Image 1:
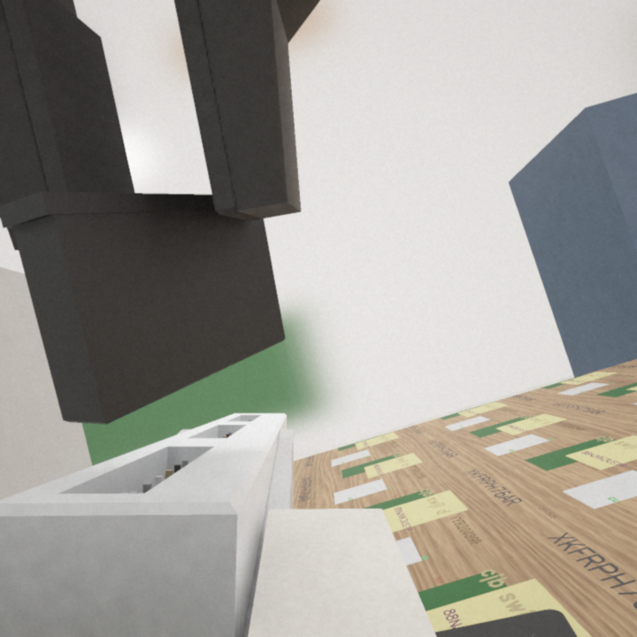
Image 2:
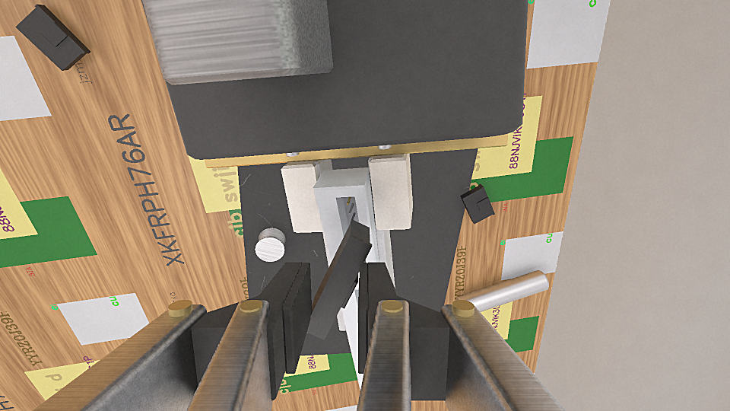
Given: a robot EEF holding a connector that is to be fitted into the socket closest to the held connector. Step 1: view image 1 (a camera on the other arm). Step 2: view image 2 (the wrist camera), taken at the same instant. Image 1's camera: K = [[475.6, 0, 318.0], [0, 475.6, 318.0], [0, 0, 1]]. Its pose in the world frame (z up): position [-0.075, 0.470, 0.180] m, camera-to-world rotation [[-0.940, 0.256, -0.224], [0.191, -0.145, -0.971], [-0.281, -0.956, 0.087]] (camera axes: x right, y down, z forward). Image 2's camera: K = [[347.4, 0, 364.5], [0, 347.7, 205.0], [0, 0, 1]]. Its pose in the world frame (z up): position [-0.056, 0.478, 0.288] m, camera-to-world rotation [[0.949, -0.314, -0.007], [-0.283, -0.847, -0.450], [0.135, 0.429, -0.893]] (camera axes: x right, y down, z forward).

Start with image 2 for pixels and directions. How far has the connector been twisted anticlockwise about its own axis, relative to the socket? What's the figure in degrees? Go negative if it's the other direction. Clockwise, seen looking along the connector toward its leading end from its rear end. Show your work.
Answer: Across its leading end, its midline runs from (333, 258) to (349, 266)
Matched to the socket, that would run from (332, 263) to (350, 261)
So it's rolled about 32° clockwise
So: -32
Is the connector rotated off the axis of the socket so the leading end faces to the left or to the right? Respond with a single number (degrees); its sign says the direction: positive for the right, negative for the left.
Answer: -3
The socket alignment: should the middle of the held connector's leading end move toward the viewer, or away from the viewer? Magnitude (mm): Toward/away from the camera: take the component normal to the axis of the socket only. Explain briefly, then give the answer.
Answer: Image 2: leading end at (341, 262), socket at (352, 234)
Image 1: leading end at (197, 373), socket at (159, 462)
Let g be the gap along the axis, d the offset away from image 2's camera, and s the offset to the right in image 2
s ≈ -0.8 mm
In image 2 it looks 10.5 mm out along the axis: 0.6 g + 0.8 d = 10.5
In image 1 it looks 10.8 mm out along the axis: 0.99 g + 0.11 d + 0.09 s = 10.8
Solving: g = 10.4 mm, d = 5.3 mm
So: toward, 5.3 mm
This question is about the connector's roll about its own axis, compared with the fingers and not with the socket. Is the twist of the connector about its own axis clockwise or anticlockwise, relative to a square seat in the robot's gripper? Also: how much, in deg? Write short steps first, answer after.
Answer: Across its leading end, its midline runs from (333, 258) to (349, 266)
Square in the fingers, that would run from (332, 262) to (350, 262)
So it's rolled about 26° clockwise
So: clockwise, 26°
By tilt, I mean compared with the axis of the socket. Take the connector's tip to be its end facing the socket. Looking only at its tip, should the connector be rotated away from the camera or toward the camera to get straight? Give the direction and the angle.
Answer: Toward the camera, 20°
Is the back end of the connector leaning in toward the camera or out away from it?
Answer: toward
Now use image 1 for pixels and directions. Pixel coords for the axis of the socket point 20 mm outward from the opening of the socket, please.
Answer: (168, 292)
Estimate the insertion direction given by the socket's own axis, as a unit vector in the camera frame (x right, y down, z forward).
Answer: [0.00, 0.99, -0.15]
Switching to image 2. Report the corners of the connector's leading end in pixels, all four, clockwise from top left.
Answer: (352, 219), (369, 227), (331, 302), (314, 295)
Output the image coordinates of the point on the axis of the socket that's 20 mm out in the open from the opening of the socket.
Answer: (341, 269)
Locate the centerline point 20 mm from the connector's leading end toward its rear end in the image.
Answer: (337, 286)
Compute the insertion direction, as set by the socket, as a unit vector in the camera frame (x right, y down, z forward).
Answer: [0.14, -0.50, 0.85]
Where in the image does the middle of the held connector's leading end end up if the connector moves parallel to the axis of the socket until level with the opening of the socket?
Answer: (346, 245)
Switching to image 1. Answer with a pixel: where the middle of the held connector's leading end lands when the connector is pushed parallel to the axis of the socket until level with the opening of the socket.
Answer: (193, 457)
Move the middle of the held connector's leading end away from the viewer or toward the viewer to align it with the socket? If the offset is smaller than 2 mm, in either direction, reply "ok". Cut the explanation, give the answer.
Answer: toward
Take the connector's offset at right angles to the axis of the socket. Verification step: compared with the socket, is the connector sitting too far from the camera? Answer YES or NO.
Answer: YES
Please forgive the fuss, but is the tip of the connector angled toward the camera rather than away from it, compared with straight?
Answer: No
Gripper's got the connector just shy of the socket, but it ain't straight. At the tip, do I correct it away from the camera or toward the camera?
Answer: Toward
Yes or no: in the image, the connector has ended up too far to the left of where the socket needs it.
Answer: No
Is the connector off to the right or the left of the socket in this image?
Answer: The right
